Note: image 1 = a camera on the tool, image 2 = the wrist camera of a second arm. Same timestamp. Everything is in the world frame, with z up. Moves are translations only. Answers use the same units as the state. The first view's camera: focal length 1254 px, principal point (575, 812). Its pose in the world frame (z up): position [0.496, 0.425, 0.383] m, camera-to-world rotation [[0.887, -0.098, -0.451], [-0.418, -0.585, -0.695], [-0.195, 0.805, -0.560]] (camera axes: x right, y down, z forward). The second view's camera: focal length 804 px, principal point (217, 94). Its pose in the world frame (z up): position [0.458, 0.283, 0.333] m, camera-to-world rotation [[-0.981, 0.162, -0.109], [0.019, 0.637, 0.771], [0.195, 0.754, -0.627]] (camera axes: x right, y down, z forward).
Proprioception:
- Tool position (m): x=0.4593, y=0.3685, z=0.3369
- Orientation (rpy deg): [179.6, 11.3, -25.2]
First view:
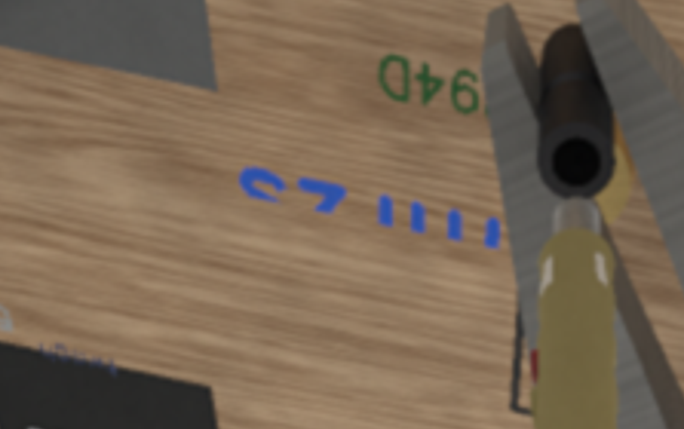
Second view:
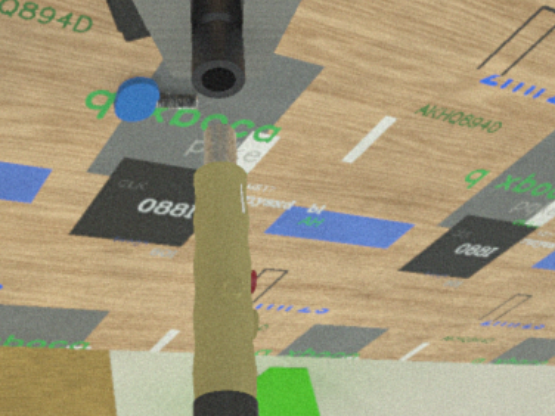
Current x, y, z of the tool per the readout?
x=0.4593, y=0.3685, z=0.3369
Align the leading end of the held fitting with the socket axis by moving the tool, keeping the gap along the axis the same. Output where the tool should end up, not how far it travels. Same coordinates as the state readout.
x=0.4593, y=0.3685, z=0.3369
